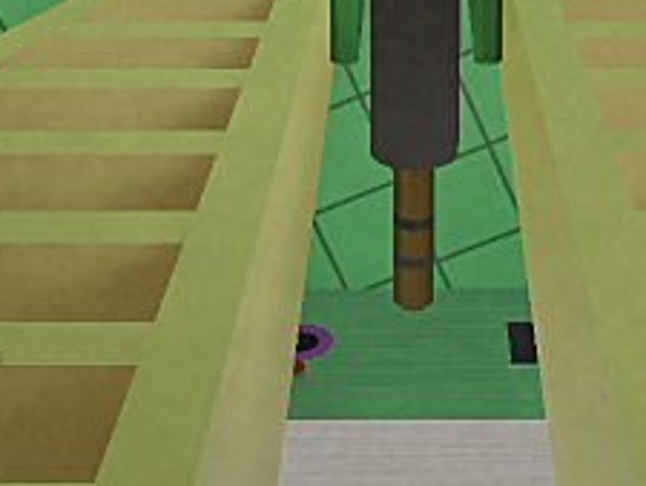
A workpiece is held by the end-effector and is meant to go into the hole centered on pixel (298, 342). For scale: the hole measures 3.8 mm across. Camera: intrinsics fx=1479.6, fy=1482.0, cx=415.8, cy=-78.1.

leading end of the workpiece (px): [413, 304]
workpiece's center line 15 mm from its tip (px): [414, 141]
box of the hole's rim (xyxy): [277, 331, 319, 353]
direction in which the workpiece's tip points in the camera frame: [-0.01, 0.97, 0.24]
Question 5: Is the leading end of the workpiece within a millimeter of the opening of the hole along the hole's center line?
no
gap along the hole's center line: 7 mm
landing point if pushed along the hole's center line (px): [413, 381]
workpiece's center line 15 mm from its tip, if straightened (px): [413, 141]
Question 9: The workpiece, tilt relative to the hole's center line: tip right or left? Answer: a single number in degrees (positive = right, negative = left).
0
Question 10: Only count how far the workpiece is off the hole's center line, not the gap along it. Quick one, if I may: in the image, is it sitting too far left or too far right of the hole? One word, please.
right
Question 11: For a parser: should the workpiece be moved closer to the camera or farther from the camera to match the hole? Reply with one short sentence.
It should be moved farther from the camera.
